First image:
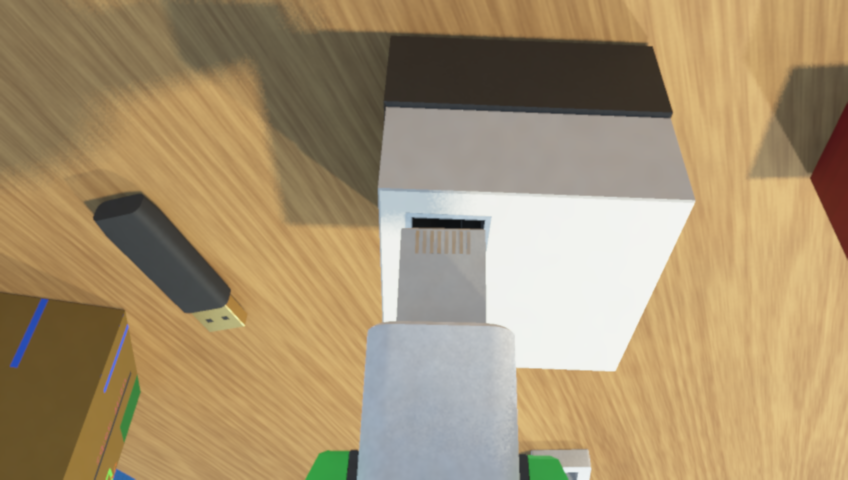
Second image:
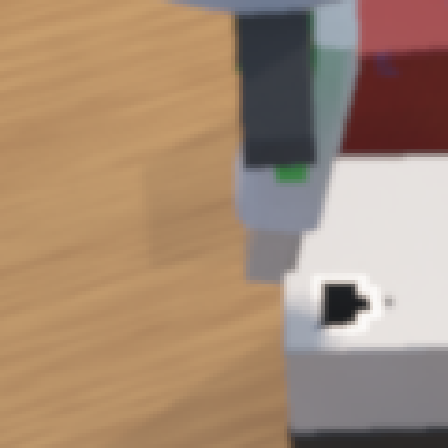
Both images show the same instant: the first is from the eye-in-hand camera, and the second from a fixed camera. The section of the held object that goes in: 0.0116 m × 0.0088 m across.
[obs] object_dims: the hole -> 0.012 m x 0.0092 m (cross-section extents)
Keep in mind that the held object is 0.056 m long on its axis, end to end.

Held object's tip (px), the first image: (442,239)

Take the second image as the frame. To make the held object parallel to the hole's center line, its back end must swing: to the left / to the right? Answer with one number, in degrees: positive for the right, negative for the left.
-12

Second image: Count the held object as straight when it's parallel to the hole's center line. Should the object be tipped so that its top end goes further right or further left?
left
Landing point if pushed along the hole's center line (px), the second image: (268,310)
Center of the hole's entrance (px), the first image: (447,232)
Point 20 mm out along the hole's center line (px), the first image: (446,335)
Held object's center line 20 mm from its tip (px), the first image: (440,377)

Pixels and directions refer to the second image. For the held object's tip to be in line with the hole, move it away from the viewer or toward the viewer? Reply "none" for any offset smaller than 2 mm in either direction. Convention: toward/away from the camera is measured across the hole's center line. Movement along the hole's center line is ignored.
none
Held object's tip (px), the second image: (263,260)
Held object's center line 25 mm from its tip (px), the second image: (286,152)
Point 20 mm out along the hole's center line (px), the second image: (334,219)
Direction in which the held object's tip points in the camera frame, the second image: [-0.25, 0.67, 0.70]
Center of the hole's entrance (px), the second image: (339,304)

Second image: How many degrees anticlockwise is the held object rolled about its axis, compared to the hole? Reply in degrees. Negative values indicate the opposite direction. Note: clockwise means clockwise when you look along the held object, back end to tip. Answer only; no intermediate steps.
2

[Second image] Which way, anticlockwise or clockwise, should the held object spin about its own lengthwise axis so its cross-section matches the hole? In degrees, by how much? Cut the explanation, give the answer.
2° clockwise
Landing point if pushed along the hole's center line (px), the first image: (443,178)
